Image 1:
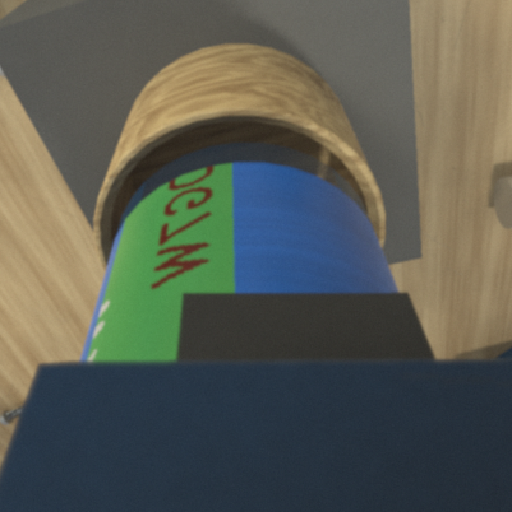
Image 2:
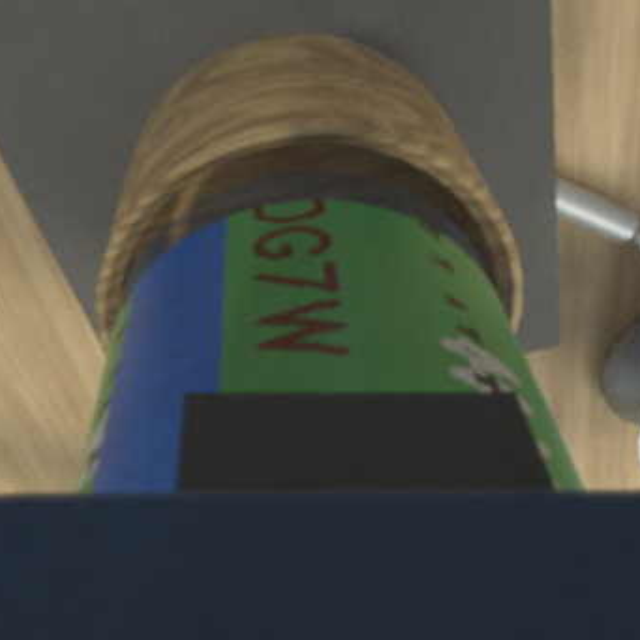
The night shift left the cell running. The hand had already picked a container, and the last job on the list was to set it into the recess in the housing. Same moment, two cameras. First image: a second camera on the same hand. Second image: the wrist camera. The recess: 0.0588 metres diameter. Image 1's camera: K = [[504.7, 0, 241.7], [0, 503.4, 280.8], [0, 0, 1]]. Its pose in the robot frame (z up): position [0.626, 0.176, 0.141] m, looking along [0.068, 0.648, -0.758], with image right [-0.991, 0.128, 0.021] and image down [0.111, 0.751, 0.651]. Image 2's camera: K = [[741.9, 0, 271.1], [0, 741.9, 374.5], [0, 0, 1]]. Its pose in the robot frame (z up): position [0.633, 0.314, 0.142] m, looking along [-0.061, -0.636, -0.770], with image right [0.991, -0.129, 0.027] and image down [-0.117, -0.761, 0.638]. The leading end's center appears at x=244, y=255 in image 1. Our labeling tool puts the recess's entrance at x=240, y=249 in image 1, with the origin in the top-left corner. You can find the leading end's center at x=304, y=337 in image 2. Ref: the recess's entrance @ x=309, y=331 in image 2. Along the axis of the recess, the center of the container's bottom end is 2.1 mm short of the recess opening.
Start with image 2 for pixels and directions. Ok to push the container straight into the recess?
Yes. It's lined up and straight, so push it straight in.
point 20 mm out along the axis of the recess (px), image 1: x=242, y=310
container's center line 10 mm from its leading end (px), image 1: x=246, y=284
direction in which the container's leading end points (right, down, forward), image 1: [-0.02, -0.64, 0.76]
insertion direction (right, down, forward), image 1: [-0.02, -0.65, 0.76]
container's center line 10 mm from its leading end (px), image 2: x=308, y=380
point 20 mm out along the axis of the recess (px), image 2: x=319, y=419
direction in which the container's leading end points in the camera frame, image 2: [-0.02, -0.64, 0.76]
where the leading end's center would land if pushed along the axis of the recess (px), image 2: x=303, y=329
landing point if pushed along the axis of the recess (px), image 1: x=244, y=250
